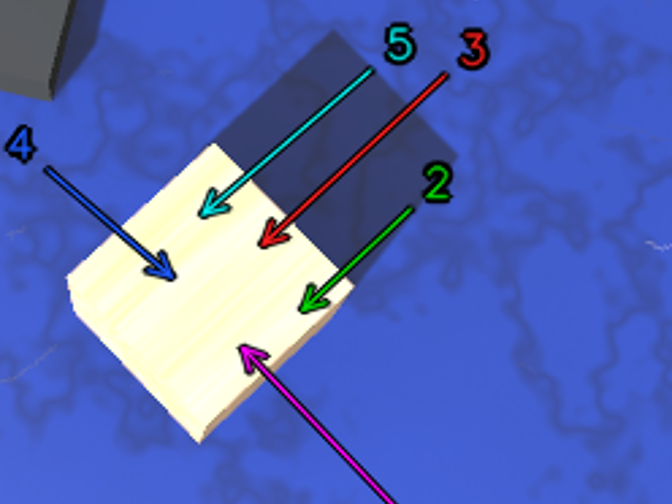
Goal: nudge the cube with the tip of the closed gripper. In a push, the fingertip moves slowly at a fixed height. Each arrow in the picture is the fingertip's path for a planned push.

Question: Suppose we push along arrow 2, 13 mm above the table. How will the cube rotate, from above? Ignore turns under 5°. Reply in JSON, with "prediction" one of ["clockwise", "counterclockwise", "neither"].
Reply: {"prediction": "clockwise"}
